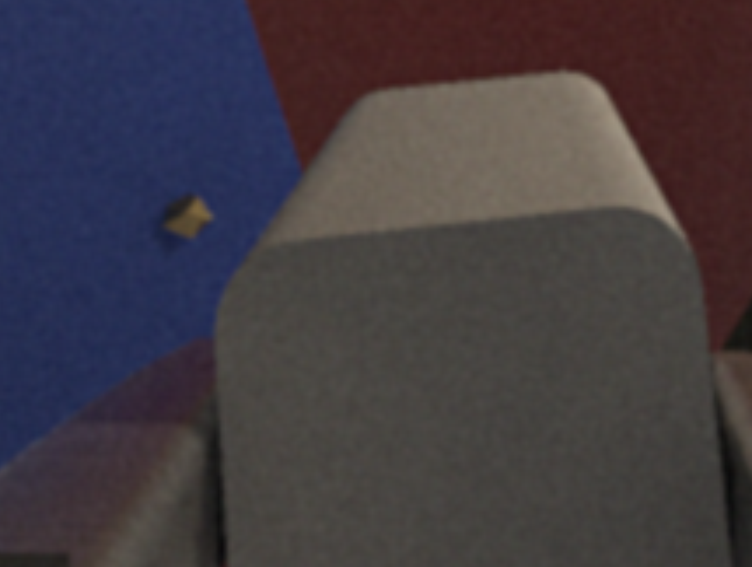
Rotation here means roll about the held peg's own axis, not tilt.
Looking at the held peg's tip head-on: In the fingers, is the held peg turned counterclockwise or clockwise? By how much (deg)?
Clockwise, 8°

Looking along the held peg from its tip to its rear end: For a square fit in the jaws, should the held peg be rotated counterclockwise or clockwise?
Counterclockwise

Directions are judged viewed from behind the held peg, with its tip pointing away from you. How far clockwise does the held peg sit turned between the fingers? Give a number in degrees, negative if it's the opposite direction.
-8

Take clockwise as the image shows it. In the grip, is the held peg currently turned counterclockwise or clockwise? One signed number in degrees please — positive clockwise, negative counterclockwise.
-8
